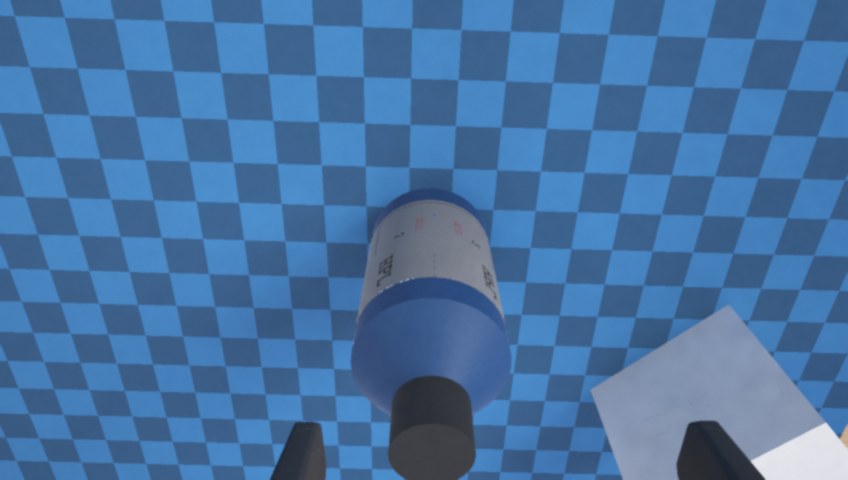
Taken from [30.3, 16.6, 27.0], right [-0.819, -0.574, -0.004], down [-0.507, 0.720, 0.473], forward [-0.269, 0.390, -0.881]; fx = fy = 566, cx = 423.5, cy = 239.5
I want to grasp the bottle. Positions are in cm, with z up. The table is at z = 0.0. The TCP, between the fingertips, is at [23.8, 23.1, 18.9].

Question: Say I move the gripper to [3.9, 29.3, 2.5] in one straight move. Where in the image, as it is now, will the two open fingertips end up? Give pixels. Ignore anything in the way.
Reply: [606, 423] and [727, 422]

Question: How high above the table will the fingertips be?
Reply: 2.5 cm

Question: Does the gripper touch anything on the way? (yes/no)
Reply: yes

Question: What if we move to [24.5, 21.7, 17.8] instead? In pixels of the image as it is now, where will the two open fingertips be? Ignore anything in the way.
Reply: [340, 348] and [690, 346]
